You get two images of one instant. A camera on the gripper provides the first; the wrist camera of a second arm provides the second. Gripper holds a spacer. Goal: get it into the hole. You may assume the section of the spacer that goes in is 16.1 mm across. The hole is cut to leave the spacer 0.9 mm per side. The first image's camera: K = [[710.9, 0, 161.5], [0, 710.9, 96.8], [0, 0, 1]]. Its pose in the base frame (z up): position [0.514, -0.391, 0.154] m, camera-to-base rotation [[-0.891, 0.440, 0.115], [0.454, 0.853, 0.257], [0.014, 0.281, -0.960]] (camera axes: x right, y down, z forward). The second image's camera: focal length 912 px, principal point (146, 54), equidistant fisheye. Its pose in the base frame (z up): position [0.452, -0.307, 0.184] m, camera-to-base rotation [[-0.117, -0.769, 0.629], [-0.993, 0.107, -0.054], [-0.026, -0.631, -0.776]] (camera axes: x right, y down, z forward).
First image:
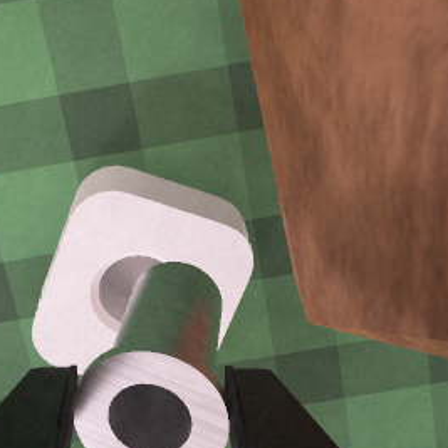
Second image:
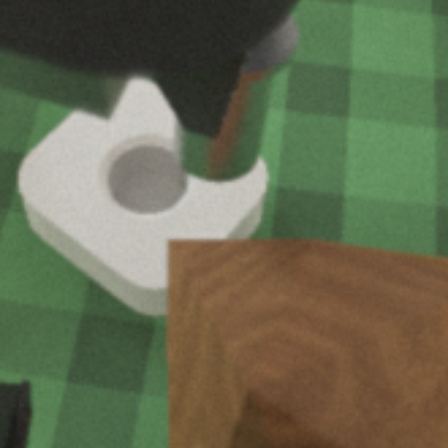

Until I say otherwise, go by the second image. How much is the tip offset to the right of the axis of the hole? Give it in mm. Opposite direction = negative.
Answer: +13.6

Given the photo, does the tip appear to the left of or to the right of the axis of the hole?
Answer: Right

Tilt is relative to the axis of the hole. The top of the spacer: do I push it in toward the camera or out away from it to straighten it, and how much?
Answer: In toward the camera, 9 degrees

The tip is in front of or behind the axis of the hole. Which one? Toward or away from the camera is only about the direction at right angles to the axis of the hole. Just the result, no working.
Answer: In front

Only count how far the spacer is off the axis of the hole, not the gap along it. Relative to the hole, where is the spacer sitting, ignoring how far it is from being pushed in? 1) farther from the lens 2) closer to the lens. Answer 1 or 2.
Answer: 2

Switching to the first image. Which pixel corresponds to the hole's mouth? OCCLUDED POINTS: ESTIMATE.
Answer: (138, 295)

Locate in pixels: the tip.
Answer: (176, 302)

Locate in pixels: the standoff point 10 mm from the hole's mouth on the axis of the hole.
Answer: (137, 321)

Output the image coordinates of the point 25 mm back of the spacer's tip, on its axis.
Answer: (154, 398)

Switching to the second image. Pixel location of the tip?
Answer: (216, 149)

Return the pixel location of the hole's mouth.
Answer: (147, 175)

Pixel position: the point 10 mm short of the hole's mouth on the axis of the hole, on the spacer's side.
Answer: (146, 150)

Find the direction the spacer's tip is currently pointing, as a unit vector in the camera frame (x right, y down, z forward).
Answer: [-0.03, 0.74, 0.67]

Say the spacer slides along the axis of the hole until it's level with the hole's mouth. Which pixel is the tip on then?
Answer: (210, 225)

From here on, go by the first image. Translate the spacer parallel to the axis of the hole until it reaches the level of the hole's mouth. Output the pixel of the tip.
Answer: (172, 226)

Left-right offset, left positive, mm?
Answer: -7.5 mm

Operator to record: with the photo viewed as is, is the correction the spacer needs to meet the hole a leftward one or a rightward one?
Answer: Leftward
